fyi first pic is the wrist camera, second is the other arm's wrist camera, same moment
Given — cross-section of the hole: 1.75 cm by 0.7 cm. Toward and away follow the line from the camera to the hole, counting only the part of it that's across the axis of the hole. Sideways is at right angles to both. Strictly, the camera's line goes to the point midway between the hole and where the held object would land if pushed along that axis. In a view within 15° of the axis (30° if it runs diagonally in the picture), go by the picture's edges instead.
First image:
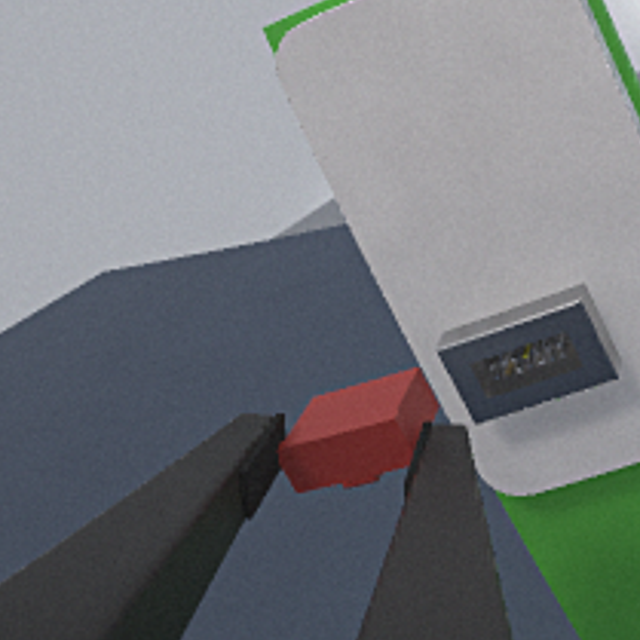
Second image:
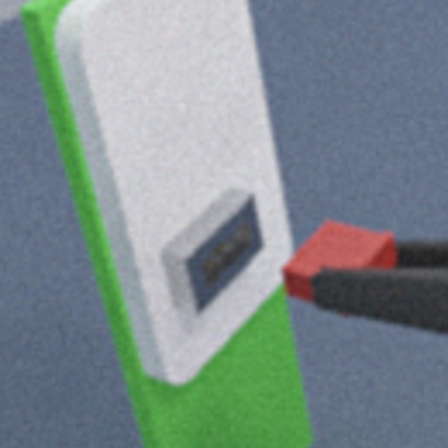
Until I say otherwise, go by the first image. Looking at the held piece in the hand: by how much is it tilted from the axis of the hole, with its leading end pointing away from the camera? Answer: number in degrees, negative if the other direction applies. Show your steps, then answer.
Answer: Leading end at [376, 401]
10 mm back along its center line: [355, 438]
If it were straight, that would be at [355, 437]
The difference has a component of 1.5 px away from the camera
At about 6.08 px/mm, that's 1.5 / 6.08 = 0.2 mm
Its rear end leans asin(0.2 / 10) = 1° that way, so its leading end points toward the camera
=> -1
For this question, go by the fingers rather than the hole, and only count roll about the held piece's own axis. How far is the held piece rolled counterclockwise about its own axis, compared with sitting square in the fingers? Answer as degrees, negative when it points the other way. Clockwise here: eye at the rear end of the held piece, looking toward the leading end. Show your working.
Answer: Across its leading end, its midline runs from [365, 381] to [386, 420]
Square in the fingers, that would run from [374, 380] to [377, 420]
So it's rolled about 23° counterclockwise
=> 23
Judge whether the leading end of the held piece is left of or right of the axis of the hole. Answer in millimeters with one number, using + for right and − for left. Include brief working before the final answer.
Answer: Leading end at [376, 401], hole at [526, 365]
Gap along the axis ≈ 30.0 mm
Pushed straight in, it lands at [425, 312]
Its miss has a component of 113.7 px left
Scale that way ≈ 6.21 px/mm
Offset = 113.7 / 6.21 = 18.3 mm
=> -18.3
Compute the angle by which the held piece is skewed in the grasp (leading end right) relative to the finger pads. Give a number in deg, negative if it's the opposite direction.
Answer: 7
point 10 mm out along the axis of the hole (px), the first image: [516, 395]
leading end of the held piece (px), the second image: [306, 257]
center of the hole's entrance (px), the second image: [227, 253]
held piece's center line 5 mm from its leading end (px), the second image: [327, 262]
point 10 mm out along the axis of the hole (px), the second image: [265, 262]
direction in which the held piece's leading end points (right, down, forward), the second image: [-0.87, -0.18, 0.45]
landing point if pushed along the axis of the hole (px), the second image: [183, 227]
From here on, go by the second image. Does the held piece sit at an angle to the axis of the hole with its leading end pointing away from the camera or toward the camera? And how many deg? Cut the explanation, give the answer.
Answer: 0 deg
